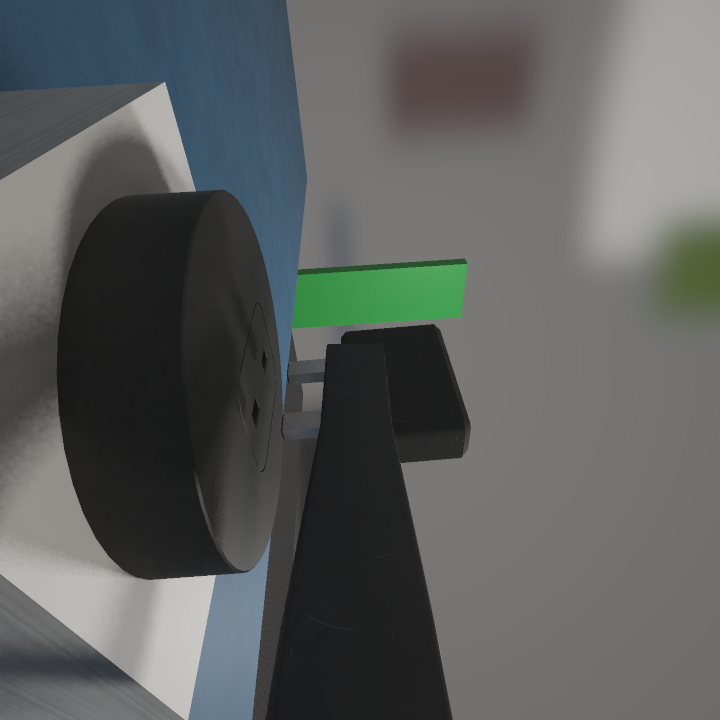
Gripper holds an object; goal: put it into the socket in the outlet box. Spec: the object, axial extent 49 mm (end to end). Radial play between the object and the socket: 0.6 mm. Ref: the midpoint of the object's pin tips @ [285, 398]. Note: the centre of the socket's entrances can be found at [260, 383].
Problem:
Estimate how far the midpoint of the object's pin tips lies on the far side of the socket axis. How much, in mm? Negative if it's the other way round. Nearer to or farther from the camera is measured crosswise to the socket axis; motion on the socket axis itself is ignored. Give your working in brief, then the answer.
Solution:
Tip at [285, 398], socket at [260, 383]
Gap along the axis ≈ 7.1 mm
Pushed straight in, it lands at [261, 400]
Its miss has a component of 0.5 px to the near side
Scale that way ≈ 0.73 px/mm
Offset = 0.5 / 0.73 = 0.7 mm
So: -0.7
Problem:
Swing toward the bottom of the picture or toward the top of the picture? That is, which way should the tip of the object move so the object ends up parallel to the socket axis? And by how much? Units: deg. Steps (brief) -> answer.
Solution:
Tip at [285, 398]
30 mm back along its center line: [387, 389]
If it were straight, that would be at [387, 391]
The difference has a component of 1.7 px toward the top of the picture
At about 3.43 px/mm, that's 1.7 / 3.43 = 0.5 mm
Its rear end leans asin(0.5 / 30) = 1° that way, so its tip points toward the bottom of the picture
So: 1° up
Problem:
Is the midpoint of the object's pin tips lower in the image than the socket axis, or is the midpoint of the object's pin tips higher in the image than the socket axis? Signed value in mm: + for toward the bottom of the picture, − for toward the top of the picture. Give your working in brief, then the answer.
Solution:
Tip at [285, 398], socket at [260, 383]
Gap along the axis ≈ 7.1 mm
Pushed straight in, it lands at [261, 400]
Its miss has a component of 16.2 px toward the bottom of the picture
Scale that way ≈ 3.42 px/mm
Offset = 16.2 / 3.42 = 4.7 mm
So: 4.7
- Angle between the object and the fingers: 92°
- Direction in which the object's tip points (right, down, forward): [-1.00, 0.09, 0.00]
